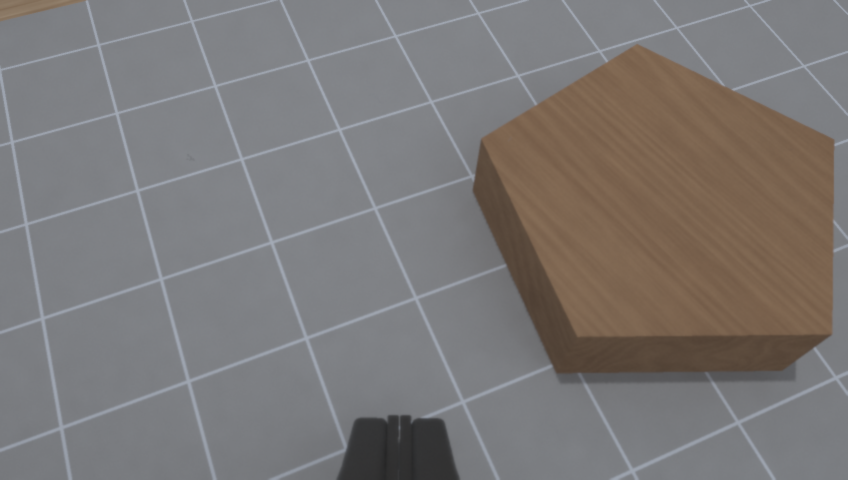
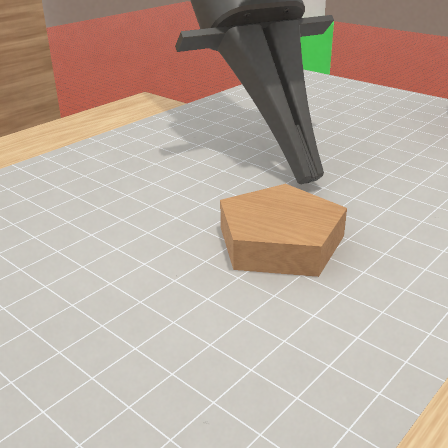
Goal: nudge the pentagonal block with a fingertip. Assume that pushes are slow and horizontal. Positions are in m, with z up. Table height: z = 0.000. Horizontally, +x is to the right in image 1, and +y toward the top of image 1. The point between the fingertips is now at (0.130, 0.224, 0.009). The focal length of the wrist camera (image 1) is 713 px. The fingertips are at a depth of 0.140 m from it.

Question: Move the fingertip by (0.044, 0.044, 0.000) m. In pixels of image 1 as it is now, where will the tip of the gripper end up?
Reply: (596, 253)

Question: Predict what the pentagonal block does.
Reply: It slides along with almost no turn.

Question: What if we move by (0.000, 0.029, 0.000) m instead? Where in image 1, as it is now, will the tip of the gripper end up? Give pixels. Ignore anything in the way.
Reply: (400, 309)
